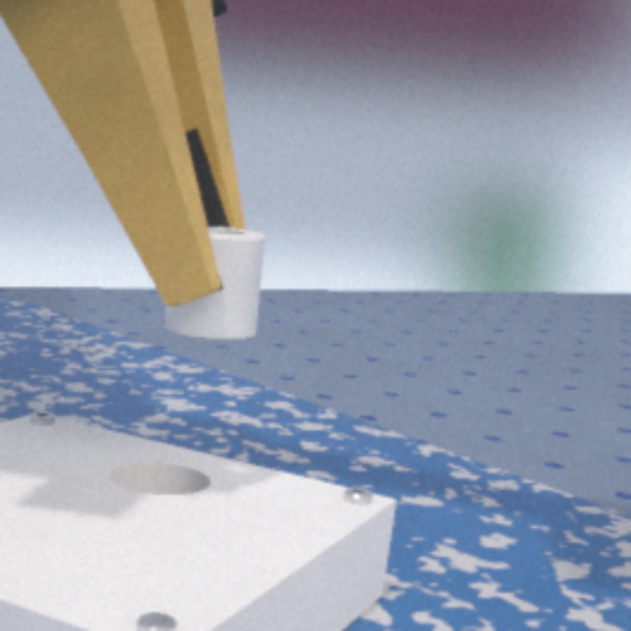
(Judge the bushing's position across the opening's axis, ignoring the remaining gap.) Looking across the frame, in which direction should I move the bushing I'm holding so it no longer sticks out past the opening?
To the left.

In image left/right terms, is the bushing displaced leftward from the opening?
No
